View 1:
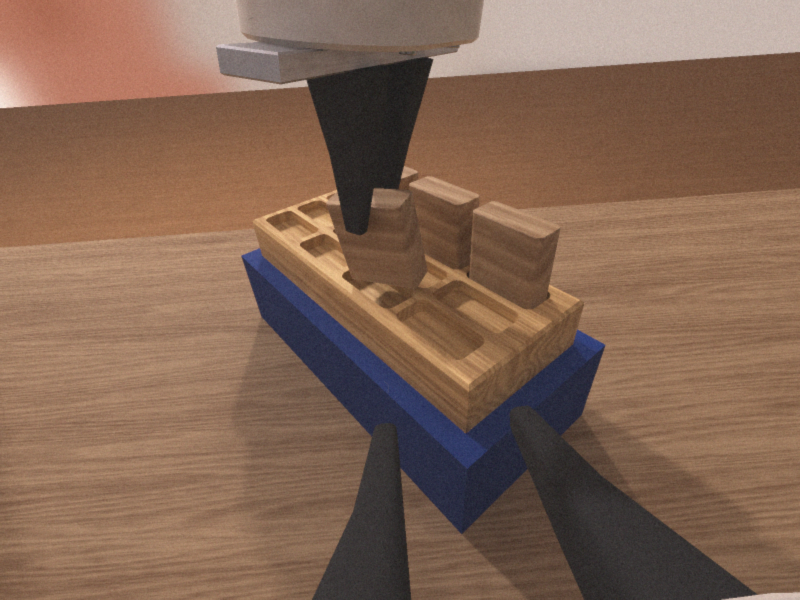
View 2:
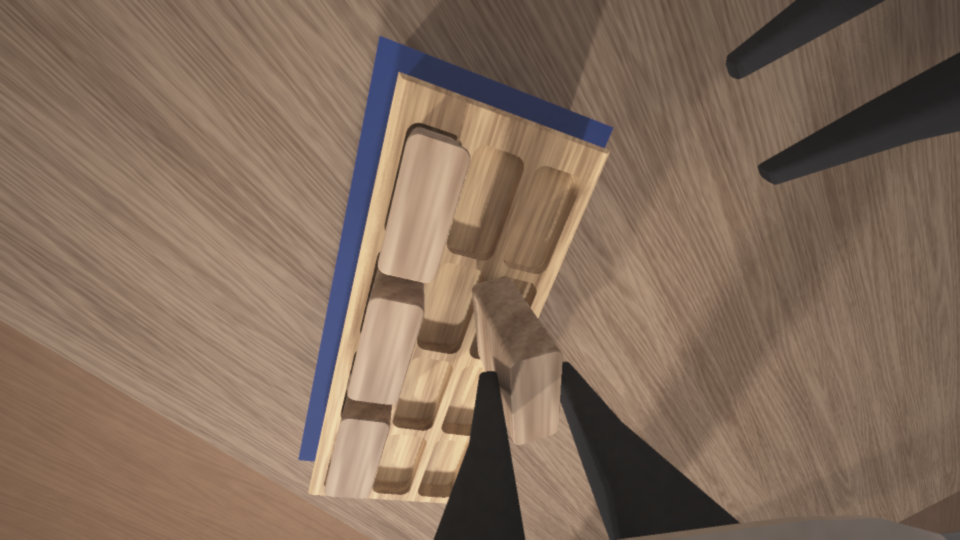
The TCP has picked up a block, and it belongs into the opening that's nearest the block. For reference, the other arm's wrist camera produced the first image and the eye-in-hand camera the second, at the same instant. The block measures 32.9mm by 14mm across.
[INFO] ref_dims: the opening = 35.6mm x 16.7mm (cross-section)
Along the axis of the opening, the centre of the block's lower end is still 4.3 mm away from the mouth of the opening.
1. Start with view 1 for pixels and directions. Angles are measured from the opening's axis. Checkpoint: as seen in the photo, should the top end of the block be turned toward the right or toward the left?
right
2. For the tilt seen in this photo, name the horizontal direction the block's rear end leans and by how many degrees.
Left, 8°
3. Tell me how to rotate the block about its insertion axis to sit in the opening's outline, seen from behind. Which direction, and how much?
Clockwise, 24 degrees
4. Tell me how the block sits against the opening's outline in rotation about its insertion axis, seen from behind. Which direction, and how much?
Counterclockwise, 24 degrees
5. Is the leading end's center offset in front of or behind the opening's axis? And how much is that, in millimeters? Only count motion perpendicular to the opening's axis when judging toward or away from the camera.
behind, 0.6 mm
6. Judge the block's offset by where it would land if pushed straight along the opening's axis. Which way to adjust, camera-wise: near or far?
Near.
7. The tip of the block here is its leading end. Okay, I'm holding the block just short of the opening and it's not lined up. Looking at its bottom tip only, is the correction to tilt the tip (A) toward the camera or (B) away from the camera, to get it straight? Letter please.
A
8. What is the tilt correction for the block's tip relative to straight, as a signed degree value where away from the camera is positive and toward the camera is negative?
-3°
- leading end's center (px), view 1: (389, 274)
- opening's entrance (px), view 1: (376, 284)
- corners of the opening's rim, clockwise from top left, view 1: (338, 275), (367, 261), (417, 293), (386, 311)
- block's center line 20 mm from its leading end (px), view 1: (378, 235)
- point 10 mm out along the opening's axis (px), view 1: (374, 265)
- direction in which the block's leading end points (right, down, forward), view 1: [0.20, 0.74, 0.65]
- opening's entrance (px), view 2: (502, 322)
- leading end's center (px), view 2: (494, 319)
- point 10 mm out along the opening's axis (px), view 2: (508, 337)
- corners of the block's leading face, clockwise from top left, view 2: (470, 284), (511, 275), (514, 349), (478, 358)
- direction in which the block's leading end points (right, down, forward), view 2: [-0.27, -0.47, 0.84]
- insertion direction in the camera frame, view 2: [-0.15, -0.39, 0.91]
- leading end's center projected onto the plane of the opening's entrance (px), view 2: (491, 312)
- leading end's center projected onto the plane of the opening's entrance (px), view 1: (389, 282)
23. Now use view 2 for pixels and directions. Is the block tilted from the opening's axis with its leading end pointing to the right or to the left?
left
